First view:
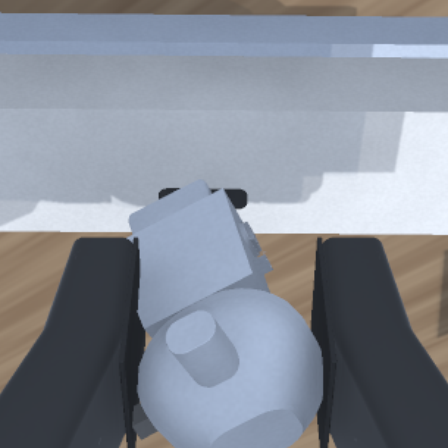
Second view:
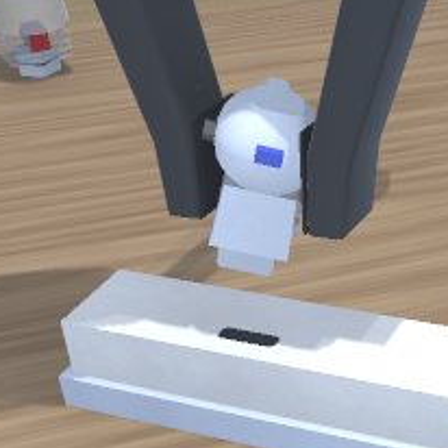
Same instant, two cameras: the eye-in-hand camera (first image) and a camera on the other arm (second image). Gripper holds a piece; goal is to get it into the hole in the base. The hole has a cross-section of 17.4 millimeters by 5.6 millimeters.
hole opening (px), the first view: (203, 198)
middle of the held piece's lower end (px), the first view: (168, 202)
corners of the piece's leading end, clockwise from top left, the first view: (127, 215), (201, 177), (208, 189), (135, 226)
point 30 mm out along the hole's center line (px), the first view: (199, 322)
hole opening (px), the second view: (248, 337)
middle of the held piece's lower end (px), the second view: (244, 267)
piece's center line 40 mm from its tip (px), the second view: (271, 132)
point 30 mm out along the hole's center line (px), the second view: (236, 233)
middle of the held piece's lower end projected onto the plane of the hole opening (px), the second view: (249, 311)
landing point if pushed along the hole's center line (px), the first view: (171, 151)
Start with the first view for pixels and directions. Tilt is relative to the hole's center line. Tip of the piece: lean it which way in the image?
Right
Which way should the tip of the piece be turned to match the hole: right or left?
Right
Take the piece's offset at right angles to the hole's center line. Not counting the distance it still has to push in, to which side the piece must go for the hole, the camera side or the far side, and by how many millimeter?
To the far side, 11.9 mm.
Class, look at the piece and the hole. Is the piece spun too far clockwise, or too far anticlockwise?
anticlockwise
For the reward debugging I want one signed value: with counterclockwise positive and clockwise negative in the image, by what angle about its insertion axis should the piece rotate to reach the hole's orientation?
-22°
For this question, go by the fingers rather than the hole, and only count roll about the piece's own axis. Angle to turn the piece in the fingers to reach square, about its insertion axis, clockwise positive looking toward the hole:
+21°
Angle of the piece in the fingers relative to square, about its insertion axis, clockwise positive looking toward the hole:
-21°
